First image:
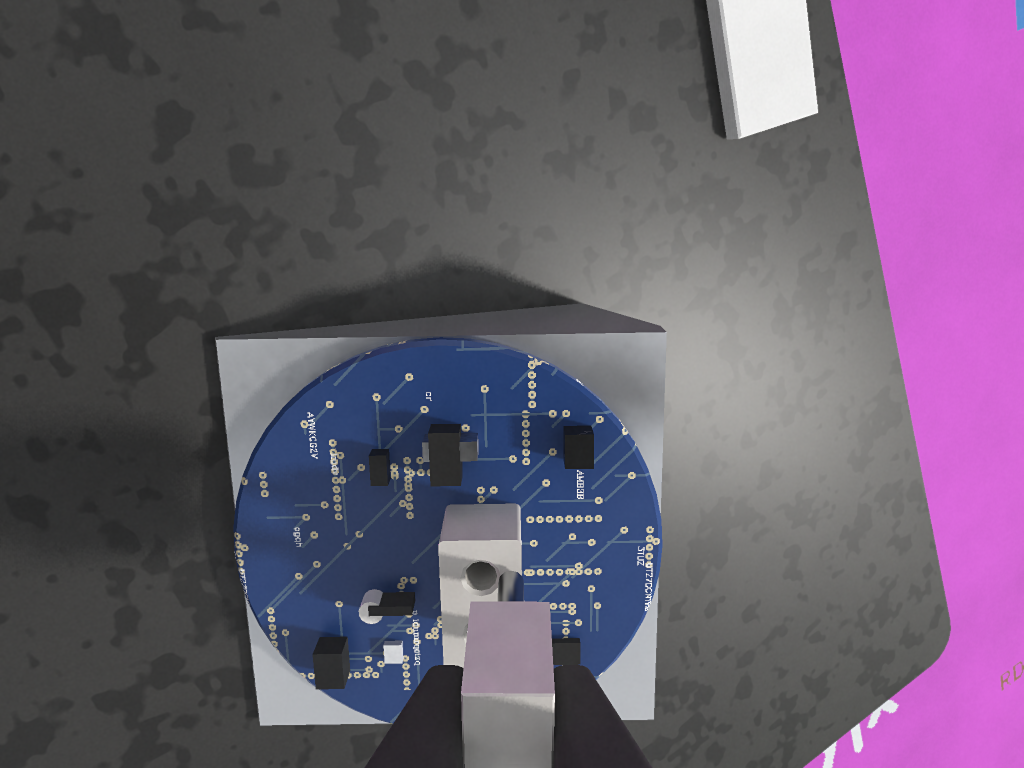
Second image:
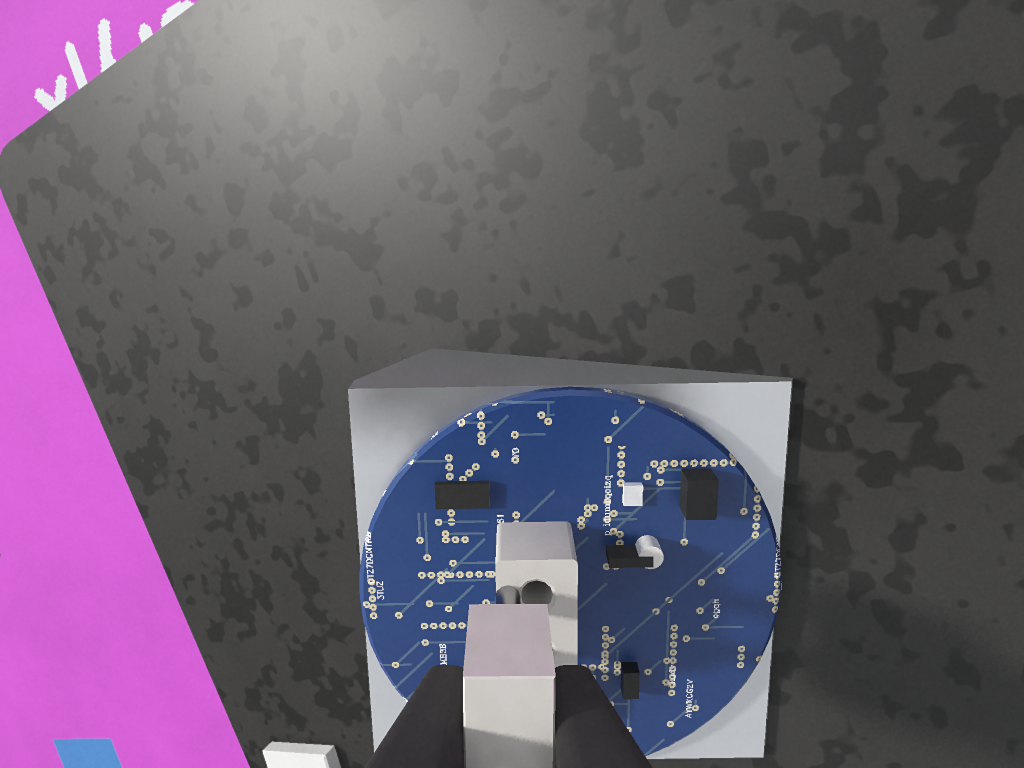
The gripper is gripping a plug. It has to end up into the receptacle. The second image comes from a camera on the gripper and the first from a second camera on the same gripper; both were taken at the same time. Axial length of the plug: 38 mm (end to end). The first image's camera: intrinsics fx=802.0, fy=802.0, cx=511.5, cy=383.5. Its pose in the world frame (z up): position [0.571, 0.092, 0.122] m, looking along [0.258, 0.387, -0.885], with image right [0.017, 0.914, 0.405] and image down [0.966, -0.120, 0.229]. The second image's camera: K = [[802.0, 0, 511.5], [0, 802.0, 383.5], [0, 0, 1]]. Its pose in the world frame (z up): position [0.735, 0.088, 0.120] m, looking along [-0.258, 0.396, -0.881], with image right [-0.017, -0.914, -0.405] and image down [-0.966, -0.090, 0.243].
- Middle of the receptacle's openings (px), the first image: x=481, y=606
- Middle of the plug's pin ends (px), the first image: x=511, y=609
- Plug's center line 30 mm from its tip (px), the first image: x=508, y=725
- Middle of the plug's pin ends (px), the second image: x=507, y=626
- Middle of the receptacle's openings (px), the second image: x=537, y=625
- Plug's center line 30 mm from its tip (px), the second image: x=508, y=722
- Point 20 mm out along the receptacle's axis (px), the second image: x=540, y=691
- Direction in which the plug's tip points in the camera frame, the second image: [-0.01, -0.19, 0.98]
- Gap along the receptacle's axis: 1 mm
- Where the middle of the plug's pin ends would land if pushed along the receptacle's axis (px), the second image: x=507, y=624
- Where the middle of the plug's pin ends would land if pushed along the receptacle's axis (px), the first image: x=511, y=607
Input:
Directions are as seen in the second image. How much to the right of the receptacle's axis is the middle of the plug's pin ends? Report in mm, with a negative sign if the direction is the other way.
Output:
-6
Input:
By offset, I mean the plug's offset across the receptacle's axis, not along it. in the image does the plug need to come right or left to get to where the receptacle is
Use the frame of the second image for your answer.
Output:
right
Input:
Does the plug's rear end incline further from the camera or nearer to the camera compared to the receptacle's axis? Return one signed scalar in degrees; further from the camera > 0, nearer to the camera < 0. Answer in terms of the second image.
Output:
-4
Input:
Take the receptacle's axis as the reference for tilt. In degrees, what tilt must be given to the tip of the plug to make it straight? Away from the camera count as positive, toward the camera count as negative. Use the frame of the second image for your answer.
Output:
-4°
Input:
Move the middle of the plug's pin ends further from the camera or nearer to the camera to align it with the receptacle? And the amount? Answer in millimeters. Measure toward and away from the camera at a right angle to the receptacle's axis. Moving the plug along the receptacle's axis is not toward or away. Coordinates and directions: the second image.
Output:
0 mm
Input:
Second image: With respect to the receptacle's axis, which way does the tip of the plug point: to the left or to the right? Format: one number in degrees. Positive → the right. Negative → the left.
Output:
-1
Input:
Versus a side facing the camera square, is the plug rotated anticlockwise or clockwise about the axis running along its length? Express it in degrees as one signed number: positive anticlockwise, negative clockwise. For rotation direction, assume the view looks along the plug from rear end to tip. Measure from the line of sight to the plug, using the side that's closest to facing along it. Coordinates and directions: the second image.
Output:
-1
